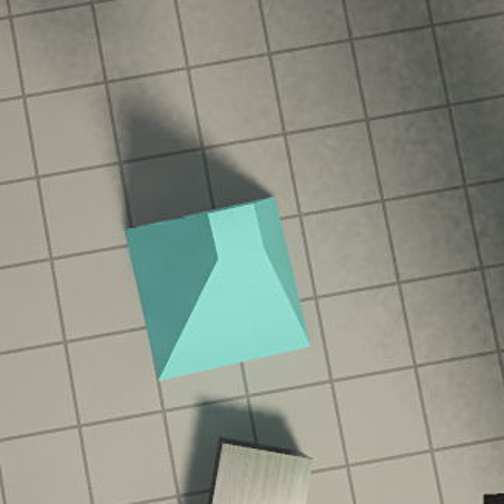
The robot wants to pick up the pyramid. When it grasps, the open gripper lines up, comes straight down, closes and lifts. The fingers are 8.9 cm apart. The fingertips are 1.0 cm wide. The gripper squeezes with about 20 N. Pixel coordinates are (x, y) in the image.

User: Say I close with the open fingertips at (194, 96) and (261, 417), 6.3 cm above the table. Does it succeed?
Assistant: Yes
